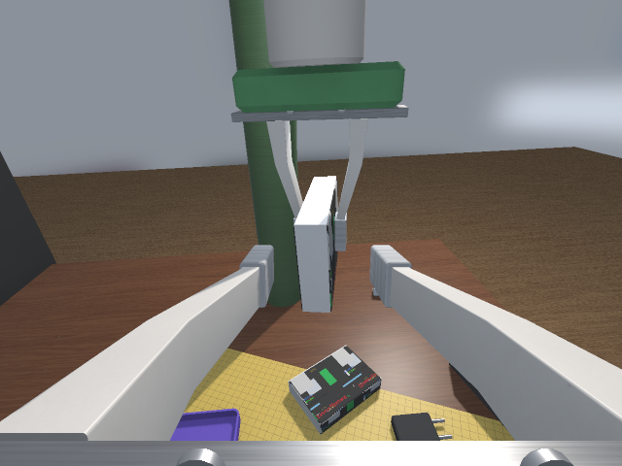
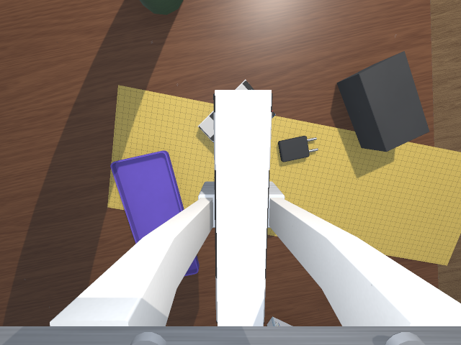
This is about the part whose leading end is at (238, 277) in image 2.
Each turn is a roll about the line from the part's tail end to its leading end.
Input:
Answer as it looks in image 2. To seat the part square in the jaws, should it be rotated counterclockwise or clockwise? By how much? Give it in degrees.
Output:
Counterclockwise, 2°

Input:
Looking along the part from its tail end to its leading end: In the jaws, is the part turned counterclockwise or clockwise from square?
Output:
Clockwise

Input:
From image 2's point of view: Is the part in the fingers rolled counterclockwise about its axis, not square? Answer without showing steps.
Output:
No

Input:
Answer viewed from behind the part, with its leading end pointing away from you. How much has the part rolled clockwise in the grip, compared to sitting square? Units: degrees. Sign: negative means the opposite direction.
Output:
+2
